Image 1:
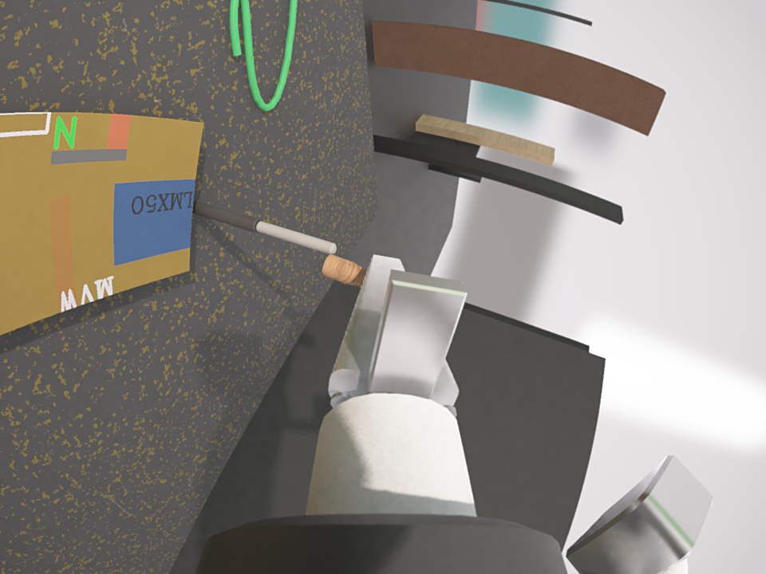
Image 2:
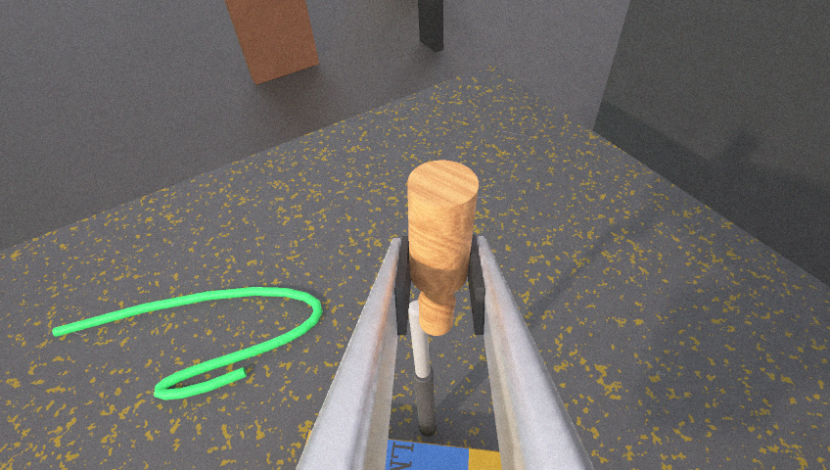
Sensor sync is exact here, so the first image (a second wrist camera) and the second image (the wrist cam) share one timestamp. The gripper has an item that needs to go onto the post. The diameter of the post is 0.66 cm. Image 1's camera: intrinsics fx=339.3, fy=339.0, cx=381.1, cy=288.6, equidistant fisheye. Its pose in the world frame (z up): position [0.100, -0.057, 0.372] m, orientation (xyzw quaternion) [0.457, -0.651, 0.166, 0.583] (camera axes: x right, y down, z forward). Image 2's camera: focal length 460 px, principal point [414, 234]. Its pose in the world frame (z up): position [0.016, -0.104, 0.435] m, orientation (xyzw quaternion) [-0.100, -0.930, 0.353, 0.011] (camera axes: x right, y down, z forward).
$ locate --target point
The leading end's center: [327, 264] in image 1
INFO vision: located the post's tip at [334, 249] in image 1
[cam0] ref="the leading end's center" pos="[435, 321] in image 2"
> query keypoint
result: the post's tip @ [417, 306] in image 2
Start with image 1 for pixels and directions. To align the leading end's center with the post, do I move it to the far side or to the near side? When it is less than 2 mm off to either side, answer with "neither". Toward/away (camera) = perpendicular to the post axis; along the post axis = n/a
Far side
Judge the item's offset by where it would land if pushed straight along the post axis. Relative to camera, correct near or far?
Far
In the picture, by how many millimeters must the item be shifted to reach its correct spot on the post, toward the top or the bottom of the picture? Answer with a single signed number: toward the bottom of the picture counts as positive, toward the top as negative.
-8.8 mm
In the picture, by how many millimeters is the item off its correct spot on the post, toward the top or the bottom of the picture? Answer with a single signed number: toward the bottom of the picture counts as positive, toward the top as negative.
+8.8 mm
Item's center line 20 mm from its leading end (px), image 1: [361, 277]
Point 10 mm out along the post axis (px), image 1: [350, 255]
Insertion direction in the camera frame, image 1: [-0.91, -0.32, 0.26]
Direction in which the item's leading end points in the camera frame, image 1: [-0.91, -0.35, 0.22]
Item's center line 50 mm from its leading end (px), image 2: [441, 220]
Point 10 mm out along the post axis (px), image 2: [415, 290]
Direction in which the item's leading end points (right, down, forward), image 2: [0.01, 0.68, 0.73]
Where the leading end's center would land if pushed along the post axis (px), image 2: [436, 321]
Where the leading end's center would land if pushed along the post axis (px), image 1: [327, 264]
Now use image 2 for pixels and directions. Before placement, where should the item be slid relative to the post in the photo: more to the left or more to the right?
It should be slid more to the left.
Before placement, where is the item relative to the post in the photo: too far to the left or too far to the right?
It's too far to the right.
